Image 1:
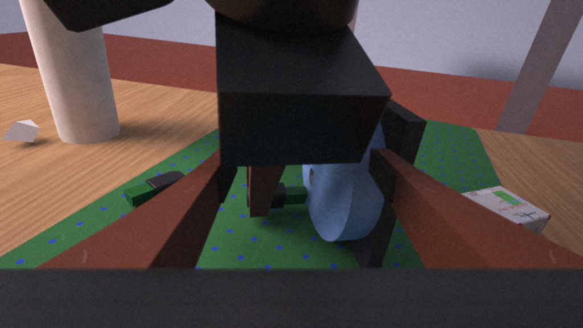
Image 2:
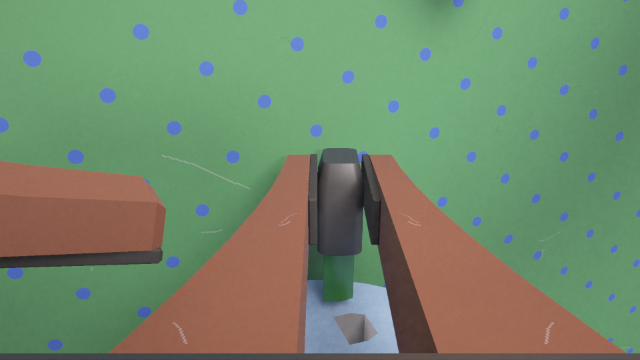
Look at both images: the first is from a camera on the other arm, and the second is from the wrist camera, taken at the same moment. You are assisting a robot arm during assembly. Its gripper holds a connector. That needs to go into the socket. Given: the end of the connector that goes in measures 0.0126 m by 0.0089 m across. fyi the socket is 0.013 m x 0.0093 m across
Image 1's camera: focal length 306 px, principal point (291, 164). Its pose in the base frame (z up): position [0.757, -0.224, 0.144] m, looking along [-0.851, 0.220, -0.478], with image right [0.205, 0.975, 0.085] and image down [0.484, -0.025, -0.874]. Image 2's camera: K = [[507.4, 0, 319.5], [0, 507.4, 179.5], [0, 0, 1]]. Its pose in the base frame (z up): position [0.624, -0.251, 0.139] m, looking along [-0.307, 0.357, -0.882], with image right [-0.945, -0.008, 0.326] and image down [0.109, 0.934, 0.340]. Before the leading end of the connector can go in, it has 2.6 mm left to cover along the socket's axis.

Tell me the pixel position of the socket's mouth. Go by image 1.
(311, 176)
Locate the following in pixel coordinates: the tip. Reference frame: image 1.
(305, 194)
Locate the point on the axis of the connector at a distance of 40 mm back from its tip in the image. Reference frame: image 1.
(252, 196)
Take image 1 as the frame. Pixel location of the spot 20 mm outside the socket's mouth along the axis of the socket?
(284, 177)
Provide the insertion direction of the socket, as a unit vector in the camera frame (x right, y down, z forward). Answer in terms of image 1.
[0.97, -0.03, 0.23]
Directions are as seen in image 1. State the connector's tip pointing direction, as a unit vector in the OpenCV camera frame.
[0.97, -0.03, 0.22]
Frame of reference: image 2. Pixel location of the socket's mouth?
(356, 326)
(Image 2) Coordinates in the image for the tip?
(337, 290)
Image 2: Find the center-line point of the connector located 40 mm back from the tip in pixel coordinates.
(340, 167)
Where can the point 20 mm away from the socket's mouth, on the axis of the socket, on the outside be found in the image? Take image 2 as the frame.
(358, 265)
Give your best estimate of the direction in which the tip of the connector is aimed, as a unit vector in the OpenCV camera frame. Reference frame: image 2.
[0.00, 0.93, 0.36]
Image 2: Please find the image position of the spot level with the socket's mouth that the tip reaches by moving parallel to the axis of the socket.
(337, 297)
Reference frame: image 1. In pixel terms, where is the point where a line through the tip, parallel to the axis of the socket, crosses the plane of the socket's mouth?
(308, 194)
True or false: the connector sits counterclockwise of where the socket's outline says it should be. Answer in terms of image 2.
False.
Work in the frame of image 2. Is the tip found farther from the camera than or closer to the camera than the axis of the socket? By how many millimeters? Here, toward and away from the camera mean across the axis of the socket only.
Farther, 14 mm
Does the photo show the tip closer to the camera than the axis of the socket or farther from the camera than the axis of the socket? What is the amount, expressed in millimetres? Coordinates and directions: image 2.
Farther, 14 mm
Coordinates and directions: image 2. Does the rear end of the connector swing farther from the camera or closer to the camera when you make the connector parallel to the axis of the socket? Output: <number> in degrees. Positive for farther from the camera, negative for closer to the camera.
0
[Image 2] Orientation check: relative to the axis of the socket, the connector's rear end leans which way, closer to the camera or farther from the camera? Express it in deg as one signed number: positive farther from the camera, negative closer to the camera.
0
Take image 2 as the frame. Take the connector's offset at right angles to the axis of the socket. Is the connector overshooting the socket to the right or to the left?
left
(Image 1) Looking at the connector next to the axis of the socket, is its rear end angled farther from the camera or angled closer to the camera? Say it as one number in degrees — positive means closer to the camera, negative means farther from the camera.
0
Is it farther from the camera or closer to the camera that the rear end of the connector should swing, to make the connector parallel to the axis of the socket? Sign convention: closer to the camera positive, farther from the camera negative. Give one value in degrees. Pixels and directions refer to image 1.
0
